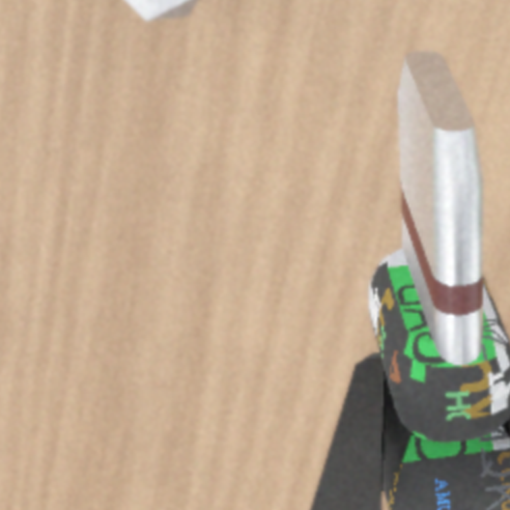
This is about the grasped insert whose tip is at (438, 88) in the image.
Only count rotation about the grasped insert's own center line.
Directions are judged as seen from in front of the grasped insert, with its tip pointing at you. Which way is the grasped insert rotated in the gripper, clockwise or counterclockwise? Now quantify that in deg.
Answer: Counterclockwise, 11°

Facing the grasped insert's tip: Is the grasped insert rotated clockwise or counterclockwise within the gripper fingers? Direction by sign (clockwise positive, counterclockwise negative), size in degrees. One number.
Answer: -11

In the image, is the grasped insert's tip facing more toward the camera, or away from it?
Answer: Toward
